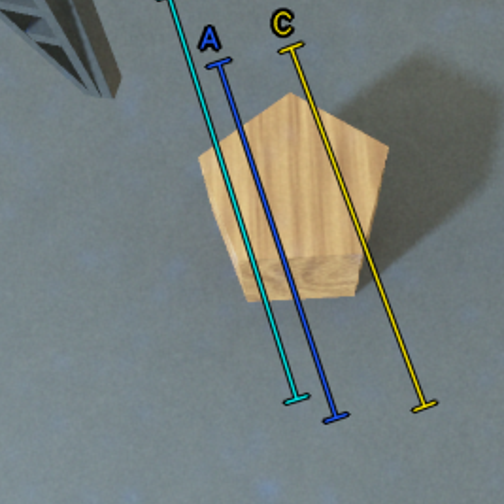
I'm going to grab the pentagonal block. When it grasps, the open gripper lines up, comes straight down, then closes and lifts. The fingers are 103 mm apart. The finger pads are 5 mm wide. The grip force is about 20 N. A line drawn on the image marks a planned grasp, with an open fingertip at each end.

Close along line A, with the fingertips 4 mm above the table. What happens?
It's held firmly, and lifts cleanly.
